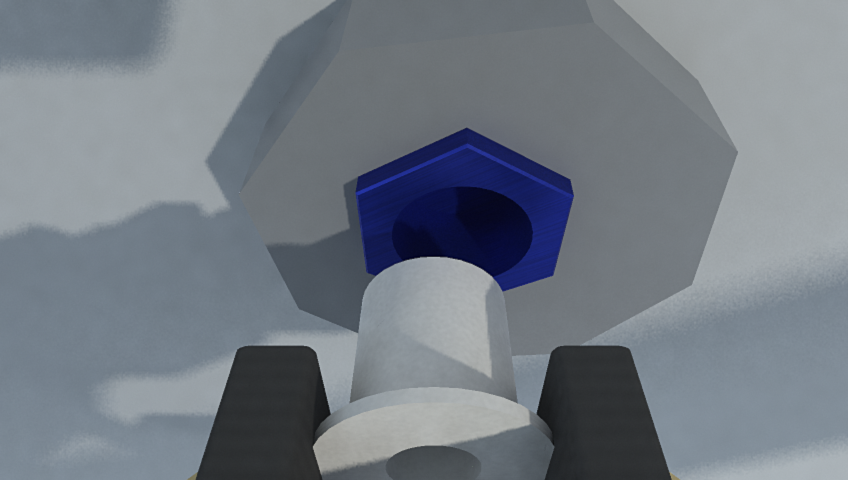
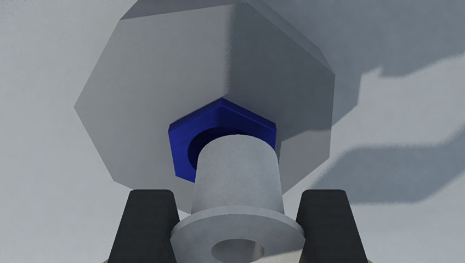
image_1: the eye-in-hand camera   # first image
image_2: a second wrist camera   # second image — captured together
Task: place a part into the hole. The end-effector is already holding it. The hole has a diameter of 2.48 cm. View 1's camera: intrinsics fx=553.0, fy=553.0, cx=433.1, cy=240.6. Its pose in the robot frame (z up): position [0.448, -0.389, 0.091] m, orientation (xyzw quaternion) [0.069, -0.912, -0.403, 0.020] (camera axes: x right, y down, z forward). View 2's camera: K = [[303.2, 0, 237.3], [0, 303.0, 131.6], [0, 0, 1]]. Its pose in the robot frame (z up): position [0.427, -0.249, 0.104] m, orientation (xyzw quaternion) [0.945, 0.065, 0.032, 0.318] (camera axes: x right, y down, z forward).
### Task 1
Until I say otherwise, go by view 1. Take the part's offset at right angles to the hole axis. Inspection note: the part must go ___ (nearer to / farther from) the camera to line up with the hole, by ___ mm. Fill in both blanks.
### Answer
Nearer to, 5.9 mm
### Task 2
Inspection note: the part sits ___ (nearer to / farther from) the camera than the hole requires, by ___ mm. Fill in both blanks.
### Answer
Farther from, 5.9 mm
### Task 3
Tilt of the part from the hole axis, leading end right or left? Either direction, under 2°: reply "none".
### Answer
none
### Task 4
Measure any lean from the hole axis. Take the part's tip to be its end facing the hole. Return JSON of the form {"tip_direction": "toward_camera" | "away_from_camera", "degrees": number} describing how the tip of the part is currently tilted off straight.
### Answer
{"tip_direction": "away_from_camera", "degrees": 5}
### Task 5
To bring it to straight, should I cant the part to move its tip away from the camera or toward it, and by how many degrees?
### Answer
Tip toward the camera, 5°
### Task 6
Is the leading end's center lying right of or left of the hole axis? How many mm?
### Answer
Left, 4.9 mm
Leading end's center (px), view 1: (433, 307)
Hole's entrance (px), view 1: (461, 238)
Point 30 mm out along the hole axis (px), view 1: (465, 396)
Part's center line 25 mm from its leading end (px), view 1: (433, 446)
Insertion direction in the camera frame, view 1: [0.02, -0.74, 0.67]
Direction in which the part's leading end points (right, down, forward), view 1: [0.00, -0.67, 0.74]
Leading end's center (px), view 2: (237, 163)
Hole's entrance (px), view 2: (223, 155)
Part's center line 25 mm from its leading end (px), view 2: (237, 239)
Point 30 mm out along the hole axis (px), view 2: (221, 229)
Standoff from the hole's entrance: 10.7 mm
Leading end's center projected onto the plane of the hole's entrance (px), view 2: (237, 141)
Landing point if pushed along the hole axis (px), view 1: (434, 260)
